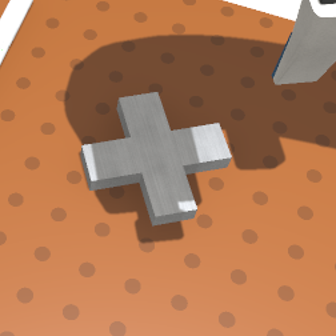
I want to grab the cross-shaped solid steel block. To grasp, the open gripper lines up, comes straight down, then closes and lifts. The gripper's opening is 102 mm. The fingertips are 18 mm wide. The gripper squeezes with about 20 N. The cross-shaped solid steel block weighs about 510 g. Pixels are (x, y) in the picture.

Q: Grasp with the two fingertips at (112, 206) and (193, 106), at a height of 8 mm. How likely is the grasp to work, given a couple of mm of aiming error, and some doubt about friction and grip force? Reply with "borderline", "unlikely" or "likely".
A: likely
